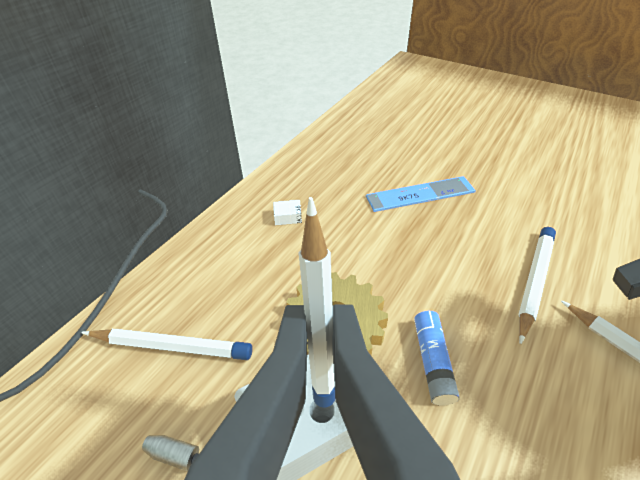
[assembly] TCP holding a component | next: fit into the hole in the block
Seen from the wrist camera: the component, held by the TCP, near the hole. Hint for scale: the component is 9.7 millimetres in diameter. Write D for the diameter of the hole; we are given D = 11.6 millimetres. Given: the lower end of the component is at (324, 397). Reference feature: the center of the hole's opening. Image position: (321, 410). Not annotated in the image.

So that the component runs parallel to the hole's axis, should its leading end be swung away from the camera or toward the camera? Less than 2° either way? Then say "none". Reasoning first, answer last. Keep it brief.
Leading end at (324, 397)
50 mm back along its center line: (319, 323)
If it were straight, that would be at (322, 335)
The difference has a component of 13.5 px away from the camera
At about 2.48 px/mm, that's 13.5 / 2.48 = 5.4 mm
Its rear end leans asin(5.4 / 50) = 6° that way, so its leading end points toward the camera
Answer: Away

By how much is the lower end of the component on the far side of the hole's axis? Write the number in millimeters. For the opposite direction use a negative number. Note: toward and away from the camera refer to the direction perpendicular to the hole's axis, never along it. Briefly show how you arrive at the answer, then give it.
Leading end at (324, 397), hole at (321, 410)
Gap along the axis ≈ 14.0 mm
Pushed straight in, it lands at (324, 411)
Its miss has a component of 1.1 px toward the camera
Scale that way ≈ 2.2 px/mm
Offset = 1.1 / 2.2 = 0.5 mm
Answer: -0.5

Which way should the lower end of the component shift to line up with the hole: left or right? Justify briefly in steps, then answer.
Leading end at (324, 397), hole at (321, 410)
Gap along the axis ≈ 14.0 mm
Pushed straight in, it lands at (324, 411)
Its miss has a component of 2.8 px right
Scale that way ≈ 2.2 px/mm
Offset = 2.8 / 2.2 = 1.3 mm
Answer: Left

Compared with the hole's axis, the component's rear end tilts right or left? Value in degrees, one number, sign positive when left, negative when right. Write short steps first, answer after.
Leading end at (324, 397)
50 mm back along its center line: (319, 323)
If it were straight, that would be at (322, 335)
The difference has a component of 3.3 px left
At about 2.86 px/mm, that's 3.3 / 2.86 = 1.2 mm
Its rear end leans asin(1.2 / 50) = 1° that way, so its leading end points right
Answer: +1
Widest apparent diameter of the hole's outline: 26 px
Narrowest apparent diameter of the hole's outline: 25 px
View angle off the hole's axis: 22°
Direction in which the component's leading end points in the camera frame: [0.05, 0.77, 0.63]
